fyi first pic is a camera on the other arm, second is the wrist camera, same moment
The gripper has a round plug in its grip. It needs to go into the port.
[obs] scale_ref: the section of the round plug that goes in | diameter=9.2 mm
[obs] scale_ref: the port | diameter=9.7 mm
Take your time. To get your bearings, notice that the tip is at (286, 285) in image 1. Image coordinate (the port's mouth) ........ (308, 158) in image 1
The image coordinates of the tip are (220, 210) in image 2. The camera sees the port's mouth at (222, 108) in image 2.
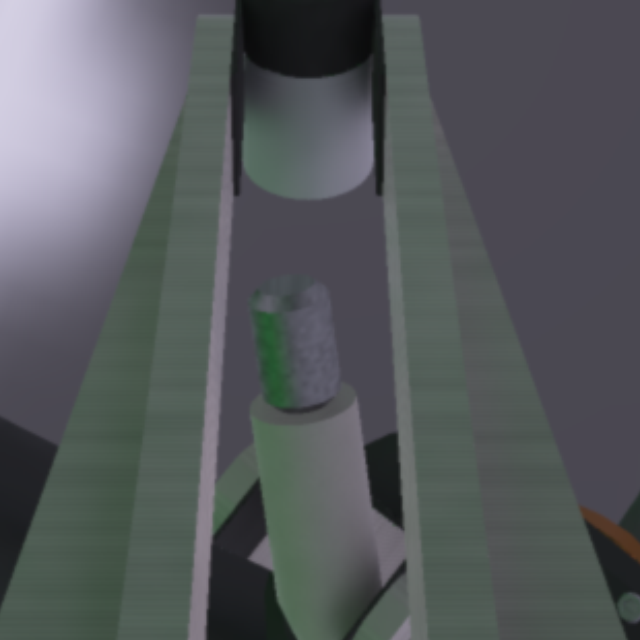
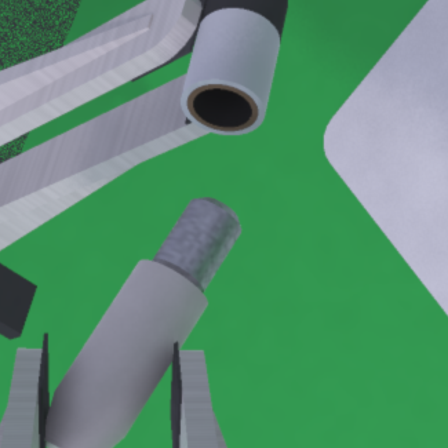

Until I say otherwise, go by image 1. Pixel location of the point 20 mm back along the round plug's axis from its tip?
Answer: (309, 450)

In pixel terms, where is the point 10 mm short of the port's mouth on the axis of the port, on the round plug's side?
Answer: (308, 232)

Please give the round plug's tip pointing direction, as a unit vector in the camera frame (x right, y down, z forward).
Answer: [-0.13, -0.98, -0.18]

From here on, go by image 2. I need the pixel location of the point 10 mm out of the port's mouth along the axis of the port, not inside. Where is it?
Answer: (210, 157)

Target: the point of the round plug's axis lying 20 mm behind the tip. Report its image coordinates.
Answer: (152, 316)

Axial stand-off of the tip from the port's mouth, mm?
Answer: 19.3 mm

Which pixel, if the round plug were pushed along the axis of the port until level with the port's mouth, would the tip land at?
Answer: (242, 111)

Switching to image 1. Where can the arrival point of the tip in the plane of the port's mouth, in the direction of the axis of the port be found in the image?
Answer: (285, 146)

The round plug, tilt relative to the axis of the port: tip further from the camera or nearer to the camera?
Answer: Further

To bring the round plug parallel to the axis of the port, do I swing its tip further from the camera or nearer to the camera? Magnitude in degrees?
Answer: 21° nearer

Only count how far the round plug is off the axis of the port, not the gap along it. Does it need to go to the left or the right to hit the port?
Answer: right

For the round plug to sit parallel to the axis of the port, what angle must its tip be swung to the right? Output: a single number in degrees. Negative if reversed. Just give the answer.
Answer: +7

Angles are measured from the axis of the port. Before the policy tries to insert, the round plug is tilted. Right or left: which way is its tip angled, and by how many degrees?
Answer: Left, 7 degrees

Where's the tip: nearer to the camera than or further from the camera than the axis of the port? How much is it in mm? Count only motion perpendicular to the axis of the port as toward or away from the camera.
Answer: 2.1 mm further

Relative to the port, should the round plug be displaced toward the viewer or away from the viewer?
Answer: Toward the viewer

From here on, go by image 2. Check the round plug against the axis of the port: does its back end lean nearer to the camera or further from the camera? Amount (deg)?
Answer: 12° further

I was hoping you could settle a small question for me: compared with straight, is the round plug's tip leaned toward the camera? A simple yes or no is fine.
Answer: Yes
